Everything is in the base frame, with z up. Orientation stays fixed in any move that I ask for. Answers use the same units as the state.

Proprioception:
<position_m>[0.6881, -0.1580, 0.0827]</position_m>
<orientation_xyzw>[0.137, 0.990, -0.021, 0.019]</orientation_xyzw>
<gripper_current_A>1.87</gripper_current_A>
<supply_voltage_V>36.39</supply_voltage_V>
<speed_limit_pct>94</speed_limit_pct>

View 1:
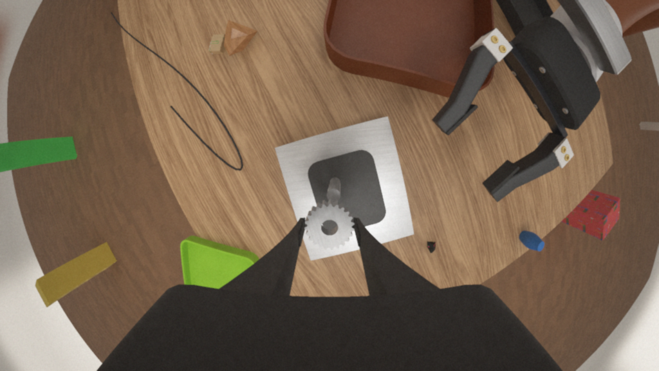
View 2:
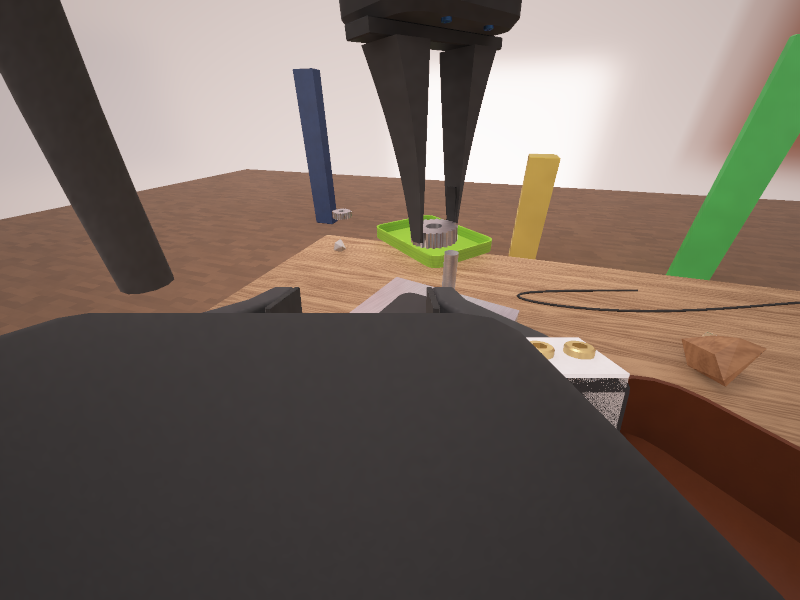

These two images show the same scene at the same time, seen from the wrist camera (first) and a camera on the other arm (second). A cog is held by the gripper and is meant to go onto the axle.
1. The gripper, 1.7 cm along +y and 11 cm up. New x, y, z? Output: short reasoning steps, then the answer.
Now at [0.6881, -0.1580, 0.0827]
Move by [0.0000, 0.0170, 0.1100]
x: 0.6881 + 0.0000 = 0.6881
y: -0.1580 + 0.0170 = -0.1410
z: 0.0827 + 0.1100 = 0.1927
=> [0.6881, -0.1410, 0.1927]
